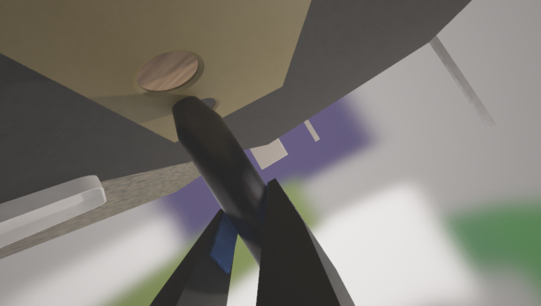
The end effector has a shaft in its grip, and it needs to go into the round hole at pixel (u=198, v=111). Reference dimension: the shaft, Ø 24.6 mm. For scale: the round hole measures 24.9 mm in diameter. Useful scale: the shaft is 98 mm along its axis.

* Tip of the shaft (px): (185, 105)
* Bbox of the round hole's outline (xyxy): [178, 99, 216, 122]
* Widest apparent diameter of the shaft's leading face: 29 px
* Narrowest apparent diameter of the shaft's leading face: 14 px
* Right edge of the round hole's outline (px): (216, 102)
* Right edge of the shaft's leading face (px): (198, 98)
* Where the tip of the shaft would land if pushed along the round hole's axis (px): (185, 104)
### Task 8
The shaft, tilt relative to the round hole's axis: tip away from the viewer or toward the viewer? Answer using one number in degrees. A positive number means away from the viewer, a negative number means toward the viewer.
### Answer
+1
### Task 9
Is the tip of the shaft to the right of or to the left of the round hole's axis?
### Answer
Left
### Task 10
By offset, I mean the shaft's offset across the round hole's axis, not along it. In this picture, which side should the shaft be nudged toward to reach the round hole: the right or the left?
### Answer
It should be nudged toward the right.
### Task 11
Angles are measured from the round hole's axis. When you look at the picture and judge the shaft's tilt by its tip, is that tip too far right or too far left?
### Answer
The tip is too far left.
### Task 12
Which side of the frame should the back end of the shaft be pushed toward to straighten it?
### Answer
Left
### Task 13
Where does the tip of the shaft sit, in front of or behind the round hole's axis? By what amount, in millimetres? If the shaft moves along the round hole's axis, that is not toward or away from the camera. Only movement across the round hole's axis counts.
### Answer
In front, 16.0 mm
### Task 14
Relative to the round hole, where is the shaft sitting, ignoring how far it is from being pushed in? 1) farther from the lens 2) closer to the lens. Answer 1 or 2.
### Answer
2
